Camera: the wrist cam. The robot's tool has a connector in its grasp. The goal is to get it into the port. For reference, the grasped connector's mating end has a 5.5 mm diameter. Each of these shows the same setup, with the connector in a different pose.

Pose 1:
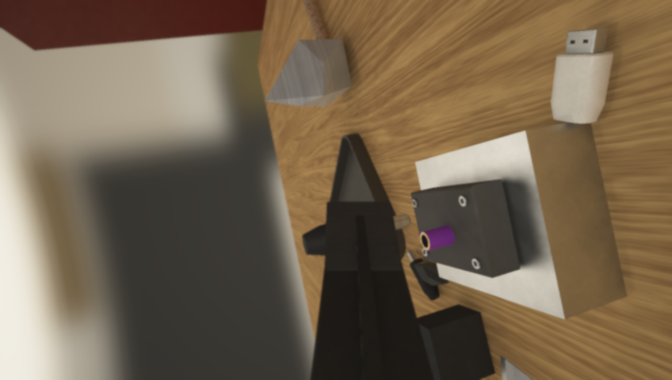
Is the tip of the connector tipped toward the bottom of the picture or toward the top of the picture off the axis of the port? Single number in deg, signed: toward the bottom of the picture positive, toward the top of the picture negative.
0

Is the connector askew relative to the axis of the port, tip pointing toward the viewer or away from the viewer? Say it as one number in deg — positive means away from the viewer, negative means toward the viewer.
0

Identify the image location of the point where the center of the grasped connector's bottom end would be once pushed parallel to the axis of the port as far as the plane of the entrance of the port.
(431, 213)

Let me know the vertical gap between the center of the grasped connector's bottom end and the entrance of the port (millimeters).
10.6

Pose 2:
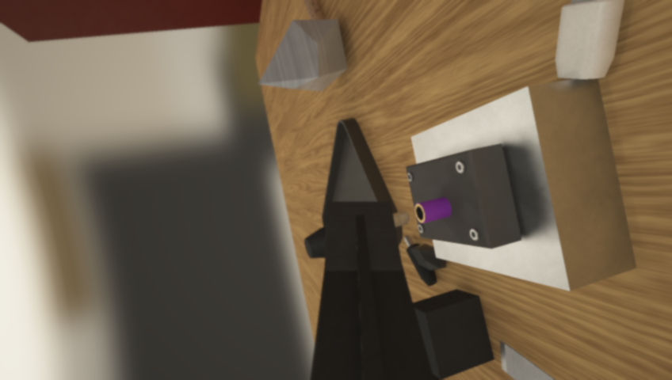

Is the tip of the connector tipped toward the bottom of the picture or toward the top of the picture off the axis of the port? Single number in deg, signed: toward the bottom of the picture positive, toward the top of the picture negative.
-4

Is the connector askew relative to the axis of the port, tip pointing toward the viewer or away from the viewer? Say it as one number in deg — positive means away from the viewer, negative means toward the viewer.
5

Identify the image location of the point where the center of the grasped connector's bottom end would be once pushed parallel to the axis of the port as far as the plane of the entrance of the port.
(420, 213)

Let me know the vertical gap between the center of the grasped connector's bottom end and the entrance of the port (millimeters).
6.2

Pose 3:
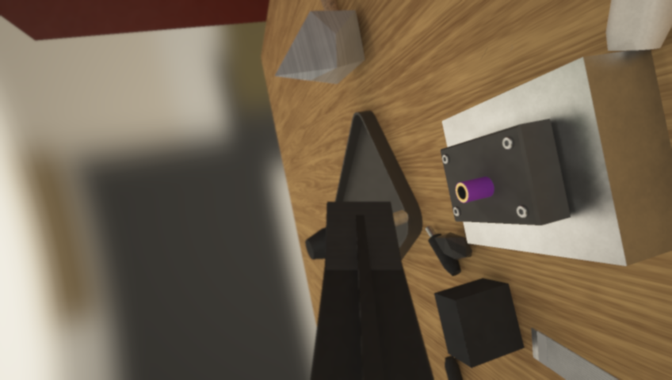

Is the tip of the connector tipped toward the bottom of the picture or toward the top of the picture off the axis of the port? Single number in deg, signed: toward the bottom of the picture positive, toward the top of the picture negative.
-5

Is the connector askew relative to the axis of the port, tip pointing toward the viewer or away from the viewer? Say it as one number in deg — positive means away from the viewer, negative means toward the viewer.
8

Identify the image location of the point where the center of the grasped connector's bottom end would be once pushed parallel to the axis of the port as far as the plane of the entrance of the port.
(453, 204)

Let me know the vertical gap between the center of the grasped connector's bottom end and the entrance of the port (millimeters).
22.8

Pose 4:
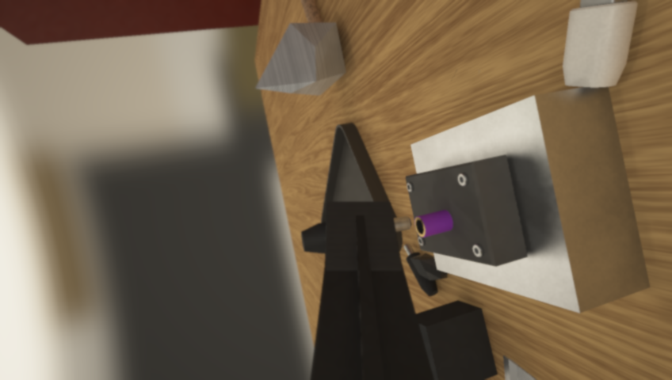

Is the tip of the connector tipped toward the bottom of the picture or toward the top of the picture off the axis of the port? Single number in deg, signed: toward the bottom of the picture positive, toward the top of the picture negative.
4

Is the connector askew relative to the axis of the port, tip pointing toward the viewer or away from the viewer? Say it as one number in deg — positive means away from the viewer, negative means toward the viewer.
-3

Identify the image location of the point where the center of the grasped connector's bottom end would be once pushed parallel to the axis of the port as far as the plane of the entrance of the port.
(415, 220)

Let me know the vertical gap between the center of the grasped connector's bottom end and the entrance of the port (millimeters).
2.6

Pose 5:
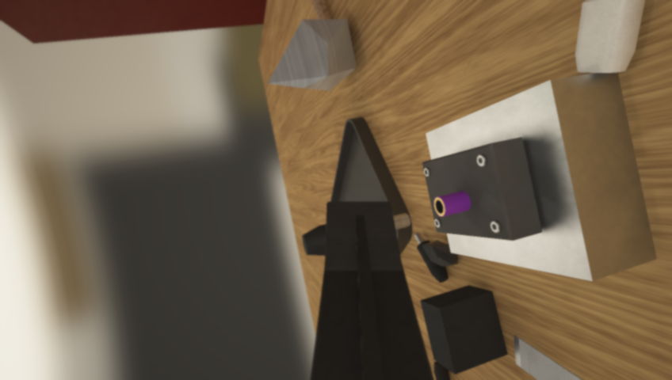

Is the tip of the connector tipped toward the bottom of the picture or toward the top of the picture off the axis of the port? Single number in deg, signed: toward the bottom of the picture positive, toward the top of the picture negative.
0

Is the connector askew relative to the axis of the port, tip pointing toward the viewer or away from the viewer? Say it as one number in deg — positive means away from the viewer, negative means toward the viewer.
0

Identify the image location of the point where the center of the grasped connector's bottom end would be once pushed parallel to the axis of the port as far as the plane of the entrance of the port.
(442, 211)

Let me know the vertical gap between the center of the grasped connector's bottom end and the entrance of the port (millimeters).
15.8

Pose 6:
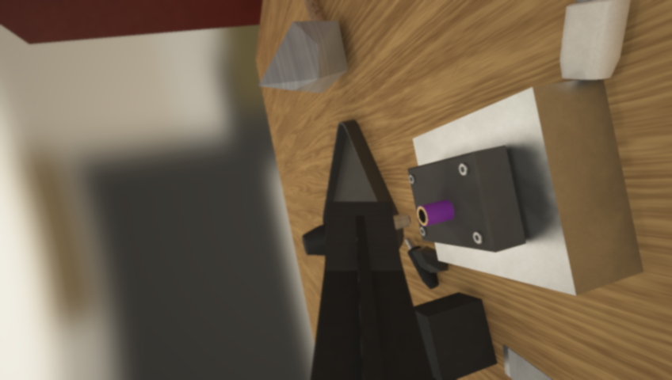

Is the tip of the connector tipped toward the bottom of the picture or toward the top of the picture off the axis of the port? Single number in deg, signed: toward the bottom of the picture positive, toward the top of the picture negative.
0

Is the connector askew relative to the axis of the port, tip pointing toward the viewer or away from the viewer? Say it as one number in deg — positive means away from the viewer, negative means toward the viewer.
0

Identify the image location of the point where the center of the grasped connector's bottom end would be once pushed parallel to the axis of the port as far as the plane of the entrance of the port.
(422, 216)

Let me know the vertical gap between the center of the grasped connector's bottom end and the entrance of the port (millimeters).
6.2

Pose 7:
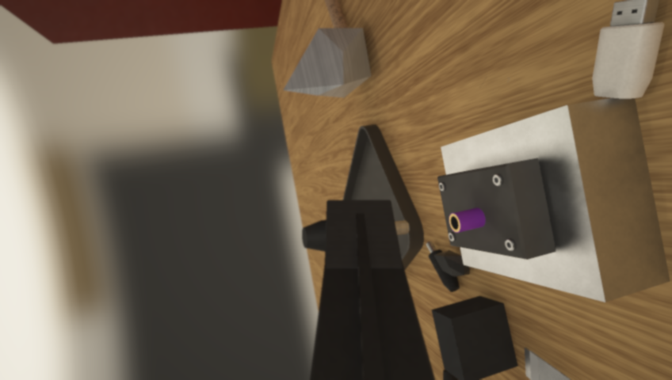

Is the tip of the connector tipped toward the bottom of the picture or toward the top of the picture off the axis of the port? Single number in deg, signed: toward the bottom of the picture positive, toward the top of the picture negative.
6

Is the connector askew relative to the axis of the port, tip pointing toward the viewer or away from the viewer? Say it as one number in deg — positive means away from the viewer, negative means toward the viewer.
7

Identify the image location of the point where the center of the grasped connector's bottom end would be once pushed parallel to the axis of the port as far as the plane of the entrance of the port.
(456, 215)

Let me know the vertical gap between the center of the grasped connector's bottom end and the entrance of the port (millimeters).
22.8

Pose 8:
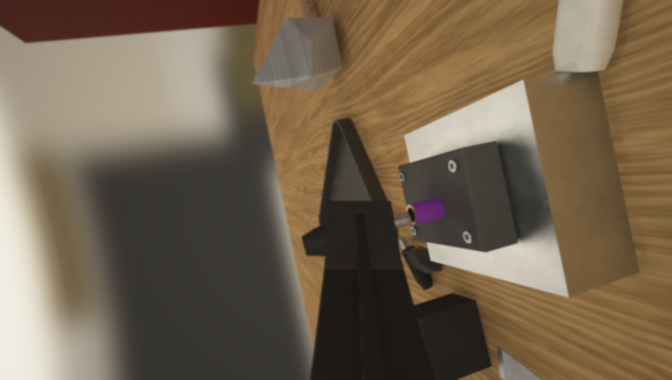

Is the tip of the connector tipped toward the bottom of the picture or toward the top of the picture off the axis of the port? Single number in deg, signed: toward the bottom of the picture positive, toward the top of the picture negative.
-1

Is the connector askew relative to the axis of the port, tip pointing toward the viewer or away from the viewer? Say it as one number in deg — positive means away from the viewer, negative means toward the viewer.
-7

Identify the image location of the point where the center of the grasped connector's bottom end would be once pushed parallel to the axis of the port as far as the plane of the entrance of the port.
(410, 217)

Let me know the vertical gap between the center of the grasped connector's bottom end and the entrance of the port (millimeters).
0.4
